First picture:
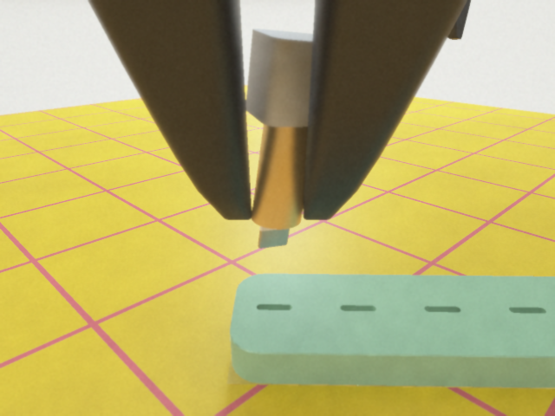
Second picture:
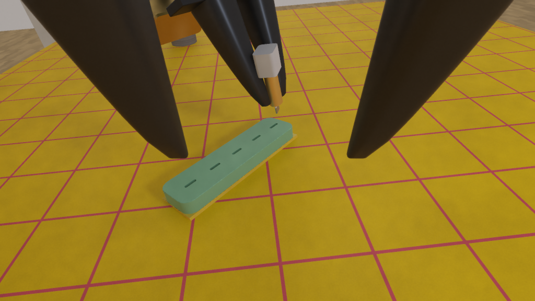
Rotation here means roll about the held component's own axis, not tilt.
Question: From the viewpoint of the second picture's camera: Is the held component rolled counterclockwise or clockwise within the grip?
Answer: Counterclockwise
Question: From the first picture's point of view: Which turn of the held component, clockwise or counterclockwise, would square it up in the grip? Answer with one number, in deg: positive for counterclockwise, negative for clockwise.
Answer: -24.2
